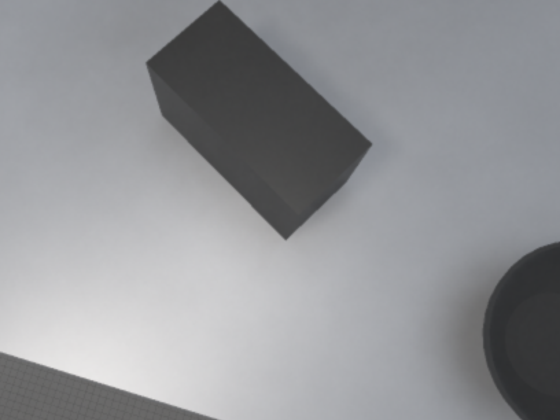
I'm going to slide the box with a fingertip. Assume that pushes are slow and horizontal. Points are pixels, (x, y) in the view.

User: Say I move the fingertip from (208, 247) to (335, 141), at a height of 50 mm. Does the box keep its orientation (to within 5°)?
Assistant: No
